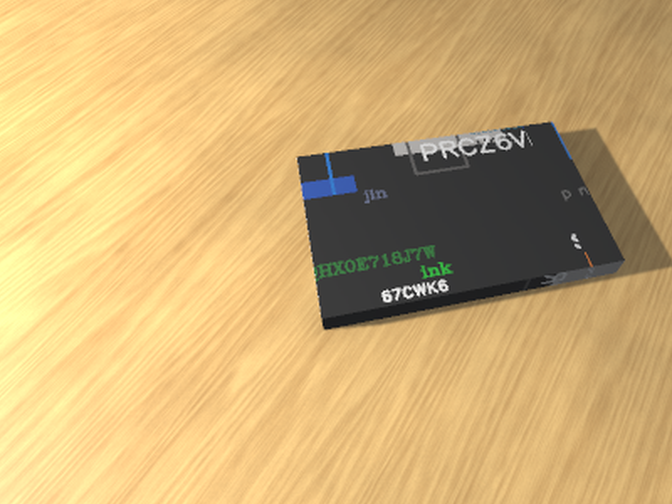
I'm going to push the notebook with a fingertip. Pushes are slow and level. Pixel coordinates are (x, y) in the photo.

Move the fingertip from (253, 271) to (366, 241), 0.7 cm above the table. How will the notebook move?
It slides along with almost no turn.
